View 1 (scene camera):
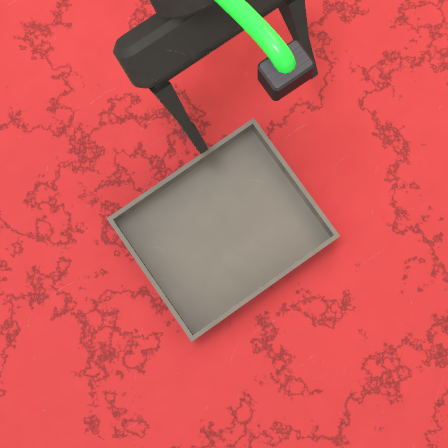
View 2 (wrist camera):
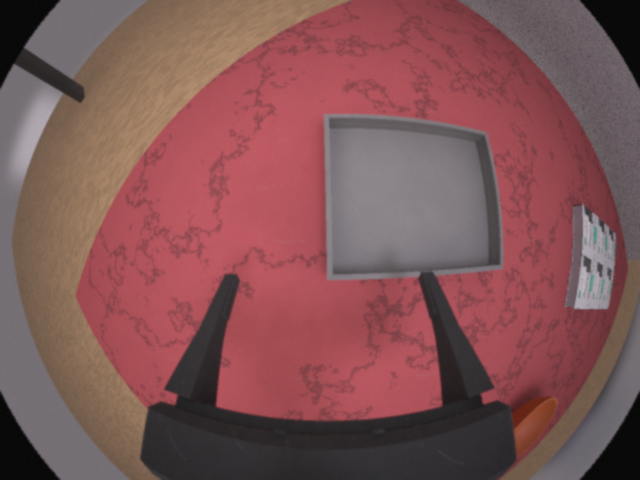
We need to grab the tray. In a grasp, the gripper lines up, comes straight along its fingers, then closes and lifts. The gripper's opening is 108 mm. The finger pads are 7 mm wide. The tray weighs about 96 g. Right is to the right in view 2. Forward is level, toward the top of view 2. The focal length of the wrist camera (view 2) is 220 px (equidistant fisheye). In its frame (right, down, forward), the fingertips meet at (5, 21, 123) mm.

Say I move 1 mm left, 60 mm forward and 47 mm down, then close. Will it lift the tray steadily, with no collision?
Yes.
